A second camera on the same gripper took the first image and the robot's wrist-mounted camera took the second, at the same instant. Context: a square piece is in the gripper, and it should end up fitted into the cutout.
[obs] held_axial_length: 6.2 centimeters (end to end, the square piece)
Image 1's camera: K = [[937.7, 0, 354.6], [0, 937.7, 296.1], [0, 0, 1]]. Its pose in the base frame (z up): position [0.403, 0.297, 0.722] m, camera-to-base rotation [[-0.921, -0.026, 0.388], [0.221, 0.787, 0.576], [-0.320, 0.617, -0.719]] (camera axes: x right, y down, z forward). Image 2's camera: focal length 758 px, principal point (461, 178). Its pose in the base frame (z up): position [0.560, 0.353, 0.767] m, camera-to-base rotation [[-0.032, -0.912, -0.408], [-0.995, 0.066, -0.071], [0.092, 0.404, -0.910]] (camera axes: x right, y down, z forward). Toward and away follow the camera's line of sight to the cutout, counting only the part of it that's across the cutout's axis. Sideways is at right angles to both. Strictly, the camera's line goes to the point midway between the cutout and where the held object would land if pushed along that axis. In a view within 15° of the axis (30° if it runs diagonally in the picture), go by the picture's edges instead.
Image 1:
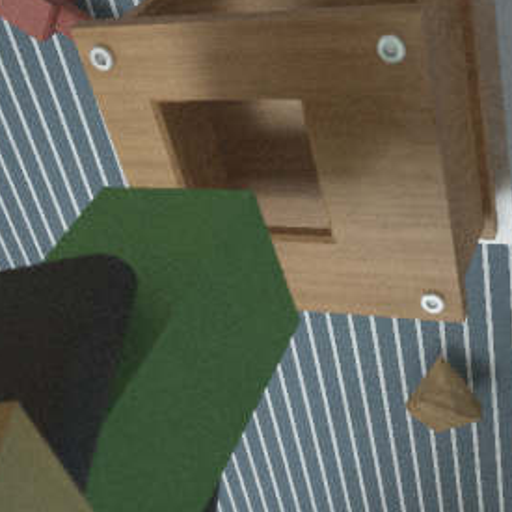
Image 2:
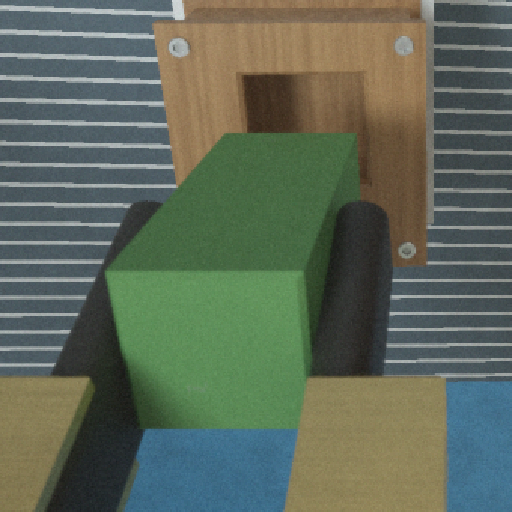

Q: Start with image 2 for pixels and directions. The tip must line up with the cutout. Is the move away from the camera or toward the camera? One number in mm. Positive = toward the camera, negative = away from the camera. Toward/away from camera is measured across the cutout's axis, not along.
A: +4.2
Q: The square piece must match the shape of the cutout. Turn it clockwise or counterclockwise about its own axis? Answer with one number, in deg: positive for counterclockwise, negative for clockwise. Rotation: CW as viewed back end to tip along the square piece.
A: -1
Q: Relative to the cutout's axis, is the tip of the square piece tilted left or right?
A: right
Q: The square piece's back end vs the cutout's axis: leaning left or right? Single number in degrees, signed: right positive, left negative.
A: -5
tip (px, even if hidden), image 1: (206, 251)
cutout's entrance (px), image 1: (244, 173)
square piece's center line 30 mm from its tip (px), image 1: (121, 382)
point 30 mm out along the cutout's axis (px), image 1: (172, 265)
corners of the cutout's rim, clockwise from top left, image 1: (155, 103), (298, 102), (330, 239), (198, 233)
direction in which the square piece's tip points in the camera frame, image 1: [0.32, -0.68, 0.65]
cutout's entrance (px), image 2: (306, 132)
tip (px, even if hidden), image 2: (297, 191)
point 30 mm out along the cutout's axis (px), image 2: (293, 181)
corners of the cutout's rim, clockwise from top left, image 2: (240, 76), (363, 75), (367, 184), (252, 187)
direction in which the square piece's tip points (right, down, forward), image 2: [0.00, -0.39, 0.92]
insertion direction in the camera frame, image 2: [-0.09, -0.40, 0.91]
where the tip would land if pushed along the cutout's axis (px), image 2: (308, 149)
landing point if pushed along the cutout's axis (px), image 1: (264, 173)
